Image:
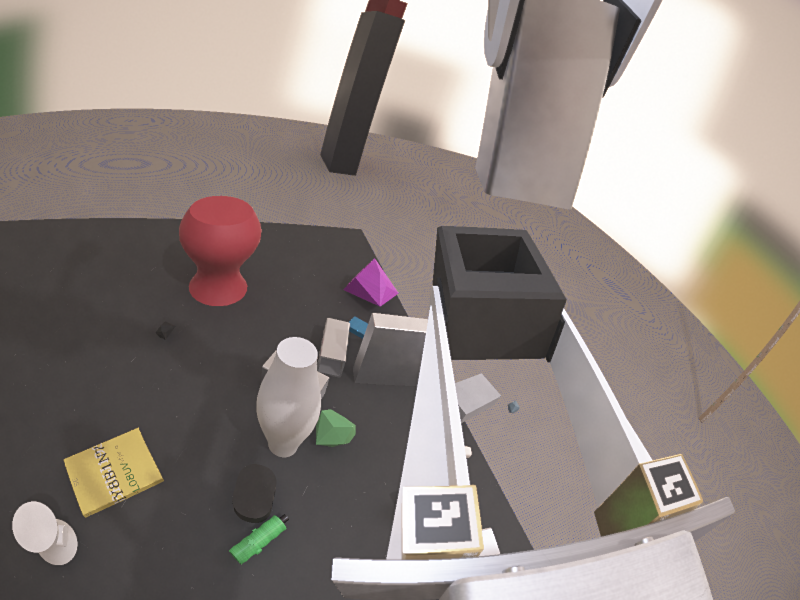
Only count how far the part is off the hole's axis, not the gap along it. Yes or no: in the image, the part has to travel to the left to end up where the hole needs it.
Yes
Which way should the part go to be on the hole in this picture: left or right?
left
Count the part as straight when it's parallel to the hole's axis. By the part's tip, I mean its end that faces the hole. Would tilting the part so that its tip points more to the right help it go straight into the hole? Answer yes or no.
yes
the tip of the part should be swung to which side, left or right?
right
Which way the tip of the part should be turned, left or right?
It should be turned to the right.
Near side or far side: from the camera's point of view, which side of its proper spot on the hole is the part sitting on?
Near side
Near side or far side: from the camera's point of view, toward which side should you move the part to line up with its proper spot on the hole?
Far side
